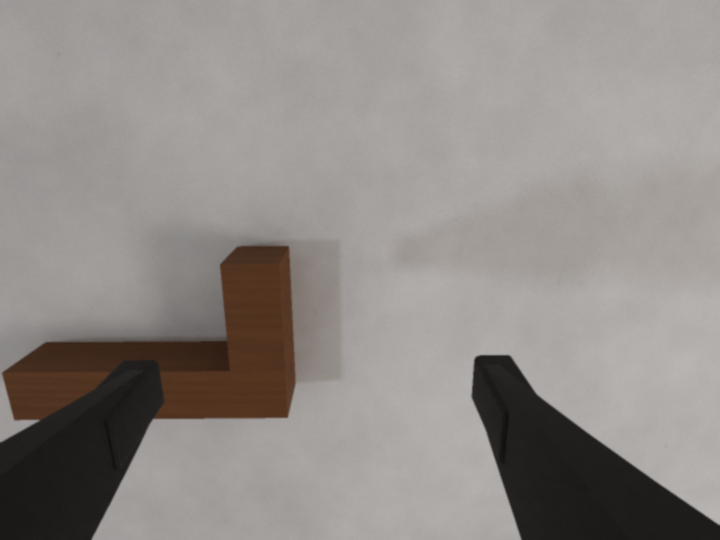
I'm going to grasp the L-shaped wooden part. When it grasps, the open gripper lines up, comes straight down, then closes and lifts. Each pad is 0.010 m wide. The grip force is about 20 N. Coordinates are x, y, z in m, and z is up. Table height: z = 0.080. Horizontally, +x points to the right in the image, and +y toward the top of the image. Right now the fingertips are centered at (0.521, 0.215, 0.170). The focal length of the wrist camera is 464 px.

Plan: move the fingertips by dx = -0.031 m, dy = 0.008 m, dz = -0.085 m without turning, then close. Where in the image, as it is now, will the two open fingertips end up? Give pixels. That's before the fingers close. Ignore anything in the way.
(166, 259) and (351, 256)

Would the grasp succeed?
Yes

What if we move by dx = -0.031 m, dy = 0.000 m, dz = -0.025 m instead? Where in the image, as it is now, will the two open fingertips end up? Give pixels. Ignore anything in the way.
(89, 337) and (347, 333)

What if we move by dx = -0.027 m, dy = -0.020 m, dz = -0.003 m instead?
(73, 442) and (362, 438)

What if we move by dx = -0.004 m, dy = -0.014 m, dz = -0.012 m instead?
(169, 401) and (442, 397)
